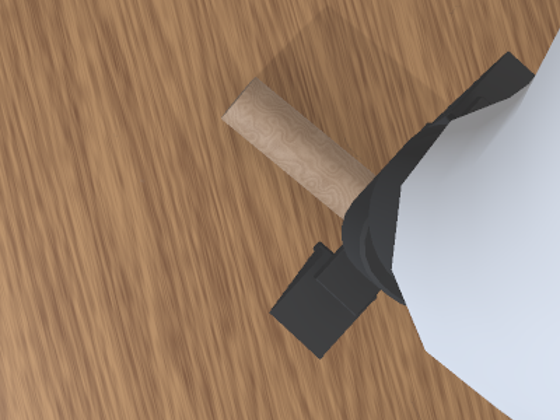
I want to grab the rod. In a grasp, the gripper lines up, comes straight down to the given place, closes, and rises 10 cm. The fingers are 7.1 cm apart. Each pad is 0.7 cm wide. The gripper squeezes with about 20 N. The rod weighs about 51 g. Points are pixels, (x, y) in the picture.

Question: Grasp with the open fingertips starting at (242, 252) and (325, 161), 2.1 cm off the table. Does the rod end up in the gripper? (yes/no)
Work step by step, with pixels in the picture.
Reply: Way in: a finger hits the rod at (334, 166).
Answer: no
